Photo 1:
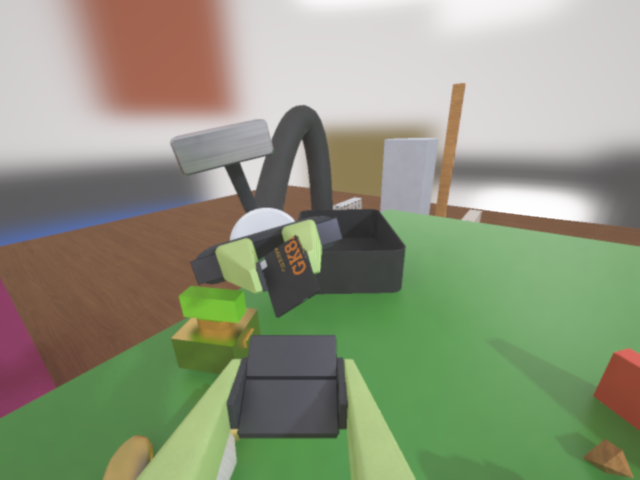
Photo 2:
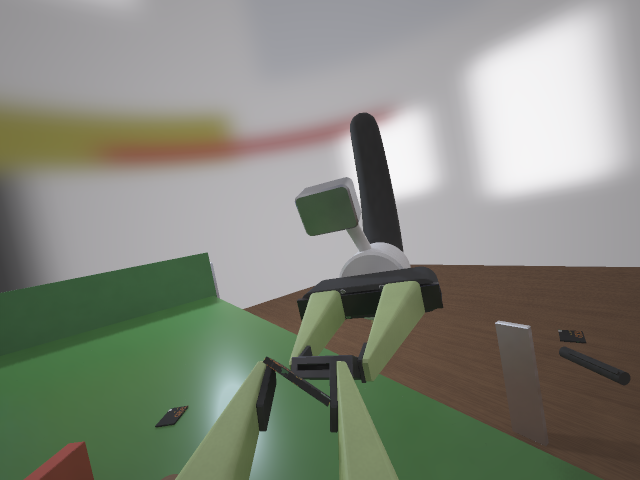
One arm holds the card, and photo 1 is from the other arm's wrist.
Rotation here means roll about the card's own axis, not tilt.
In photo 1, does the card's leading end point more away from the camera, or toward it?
toward
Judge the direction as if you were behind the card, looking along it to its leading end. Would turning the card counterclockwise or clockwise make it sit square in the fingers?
counterclockwise
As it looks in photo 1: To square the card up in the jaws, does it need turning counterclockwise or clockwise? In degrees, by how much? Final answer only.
clockwise, 30 deg
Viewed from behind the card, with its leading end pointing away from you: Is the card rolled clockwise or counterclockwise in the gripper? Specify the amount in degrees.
clockwise, 30 deg
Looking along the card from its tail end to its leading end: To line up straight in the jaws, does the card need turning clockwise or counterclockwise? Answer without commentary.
counterclockwise
